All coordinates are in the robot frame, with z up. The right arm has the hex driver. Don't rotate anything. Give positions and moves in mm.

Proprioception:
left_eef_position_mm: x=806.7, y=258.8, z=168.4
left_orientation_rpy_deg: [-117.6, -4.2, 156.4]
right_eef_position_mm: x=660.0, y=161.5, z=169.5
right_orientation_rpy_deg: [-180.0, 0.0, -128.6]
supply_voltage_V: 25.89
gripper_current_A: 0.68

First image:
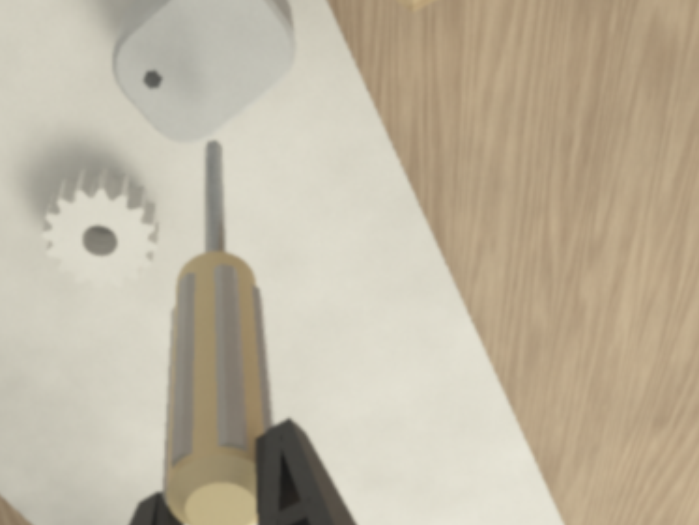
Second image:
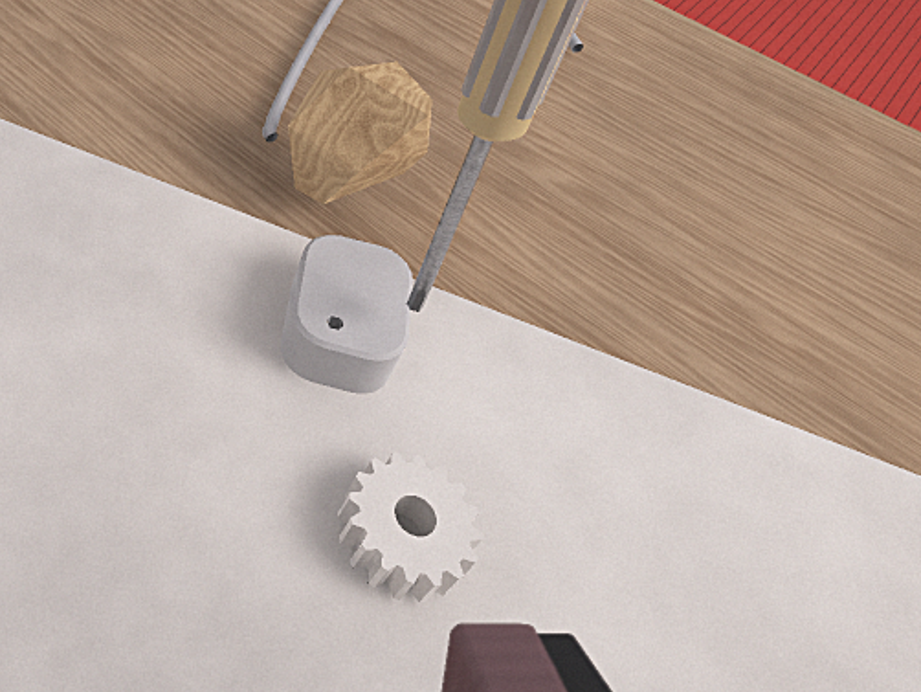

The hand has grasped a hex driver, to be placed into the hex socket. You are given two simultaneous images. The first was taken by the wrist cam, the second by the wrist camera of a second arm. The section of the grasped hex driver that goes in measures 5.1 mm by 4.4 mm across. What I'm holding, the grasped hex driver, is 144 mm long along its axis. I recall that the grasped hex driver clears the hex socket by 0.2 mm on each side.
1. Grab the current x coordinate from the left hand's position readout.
806.7 mm

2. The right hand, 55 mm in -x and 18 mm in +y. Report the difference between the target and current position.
x=-55.0, y=18.0, z=0.0

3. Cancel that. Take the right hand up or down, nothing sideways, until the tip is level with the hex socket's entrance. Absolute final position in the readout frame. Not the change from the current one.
x=660.0, y=161.5, z=156.9
